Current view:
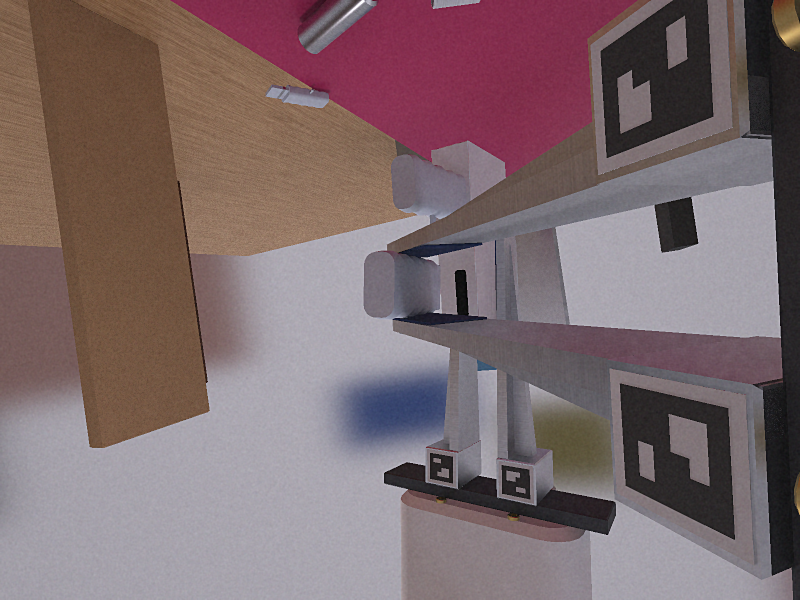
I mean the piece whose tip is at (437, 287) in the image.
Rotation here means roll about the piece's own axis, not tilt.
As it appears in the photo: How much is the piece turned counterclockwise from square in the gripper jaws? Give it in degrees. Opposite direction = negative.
-4
